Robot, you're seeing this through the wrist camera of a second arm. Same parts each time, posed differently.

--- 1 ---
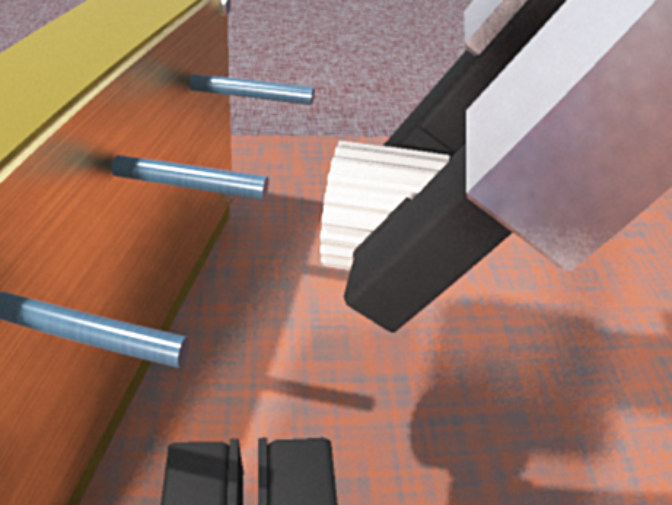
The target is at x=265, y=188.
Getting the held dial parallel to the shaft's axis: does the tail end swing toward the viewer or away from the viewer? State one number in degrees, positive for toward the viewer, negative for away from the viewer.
-0.2
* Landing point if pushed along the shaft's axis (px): x=260, y=191
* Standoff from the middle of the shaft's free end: 15.2 mm

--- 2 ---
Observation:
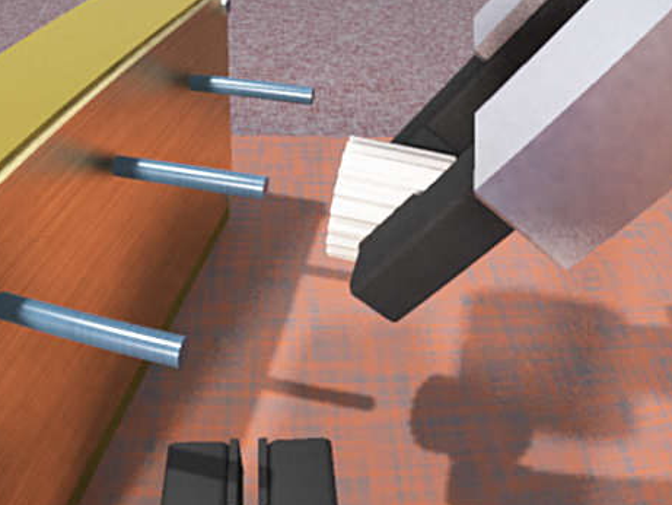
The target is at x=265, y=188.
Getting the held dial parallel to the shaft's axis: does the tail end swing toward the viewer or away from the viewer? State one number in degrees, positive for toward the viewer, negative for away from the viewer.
0.6
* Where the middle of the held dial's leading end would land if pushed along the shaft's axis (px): x=267, y=183
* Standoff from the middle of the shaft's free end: 16.0 mm

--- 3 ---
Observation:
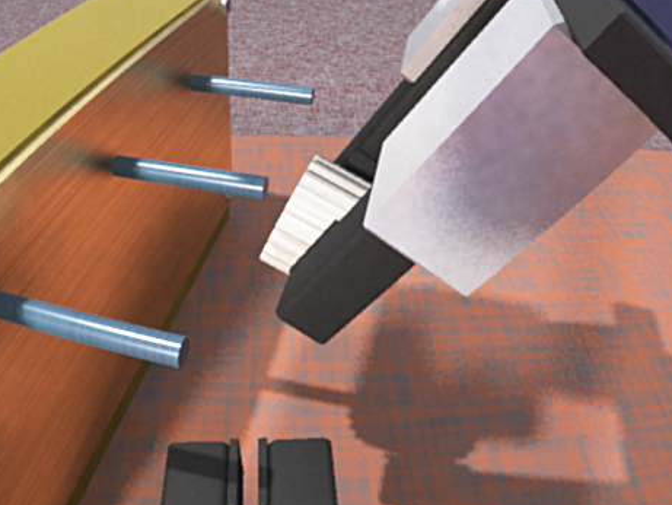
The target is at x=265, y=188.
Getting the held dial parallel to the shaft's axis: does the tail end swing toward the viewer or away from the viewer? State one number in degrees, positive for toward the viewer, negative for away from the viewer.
8.7
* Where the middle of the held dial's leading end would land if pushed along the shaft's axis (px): x=265, y=202
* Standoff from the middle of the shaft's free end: 5.2 mm

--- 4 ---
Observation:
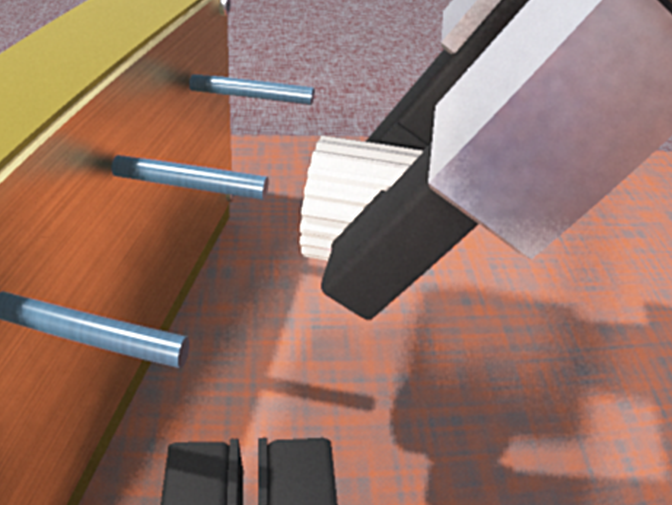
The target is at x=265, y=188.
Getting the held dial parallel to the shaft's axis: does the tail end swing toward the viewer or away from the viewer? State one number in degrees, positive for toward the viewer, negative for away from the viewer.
0.0
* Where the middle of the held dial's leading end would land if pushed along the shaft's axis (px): x=265, y=188
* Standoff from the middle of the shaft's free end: 10.6 mm

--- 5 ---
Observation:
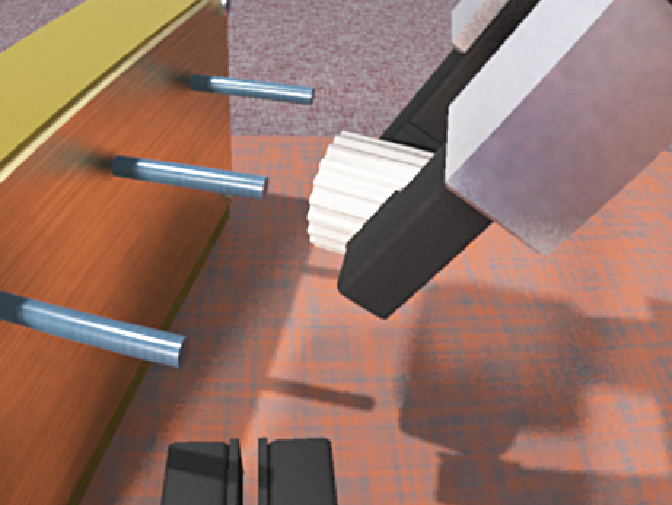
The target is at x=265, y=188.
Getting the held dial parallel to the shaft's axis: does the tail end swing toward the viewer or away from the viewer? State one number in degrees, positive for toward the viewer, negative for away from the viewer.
-9.9
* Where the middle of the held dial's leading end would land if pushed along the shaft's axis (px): x=271, y=179
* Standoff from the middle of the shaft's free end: 13.6 mm

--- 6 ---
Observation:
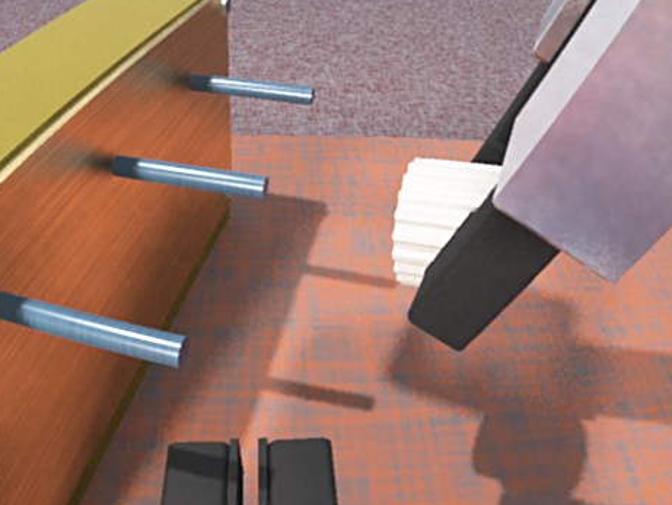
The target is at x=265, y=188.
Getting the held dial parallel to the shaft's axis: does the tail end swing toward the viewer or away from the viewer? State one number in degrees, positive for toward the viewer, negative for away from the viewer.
-14.7
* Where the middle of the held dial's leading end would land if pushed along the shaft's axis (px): x=260, y=196
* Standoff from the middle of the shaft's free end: 31.5 mm

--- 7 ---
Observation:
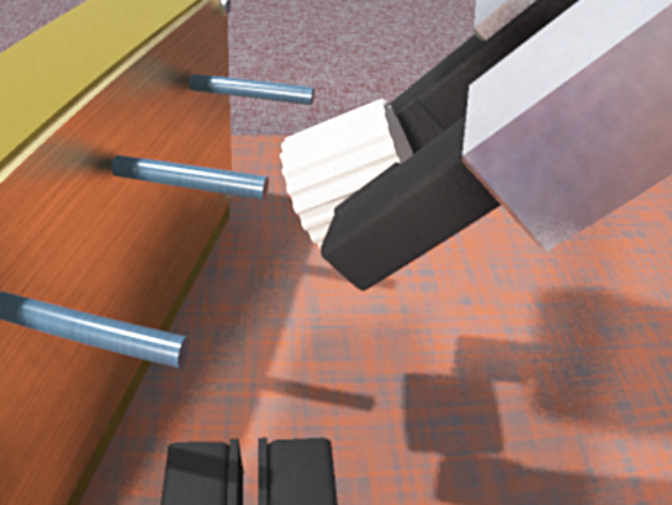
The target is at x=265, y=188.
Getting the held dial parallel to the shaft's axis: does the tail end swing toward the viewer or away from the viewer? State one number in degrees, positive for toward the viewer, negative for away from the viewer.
-10.5
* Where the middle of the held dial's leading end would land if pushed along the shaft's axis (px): x=265, y=187
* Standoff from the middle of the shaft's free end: 9.7 mm

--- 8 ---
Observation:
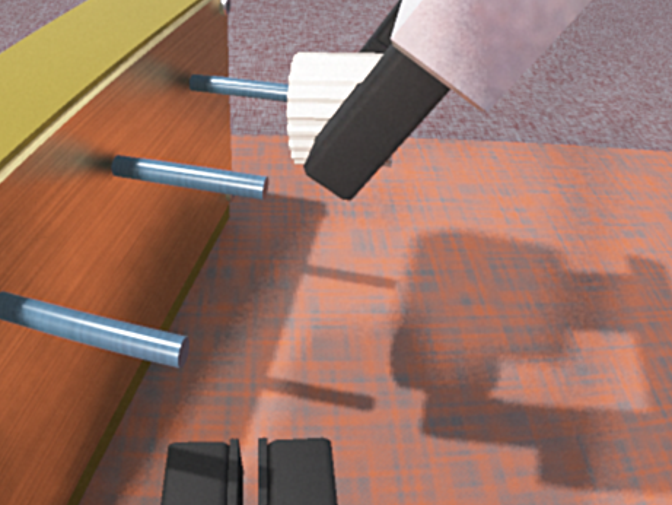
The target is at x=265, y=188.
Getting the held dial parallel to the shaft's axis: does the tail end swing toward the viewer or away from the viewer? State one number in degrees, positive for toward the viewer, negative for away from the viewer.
0.9
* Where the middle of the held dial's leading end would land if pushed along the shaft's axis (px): x=288, y=107
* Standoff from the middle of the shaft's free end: 2.2 mm
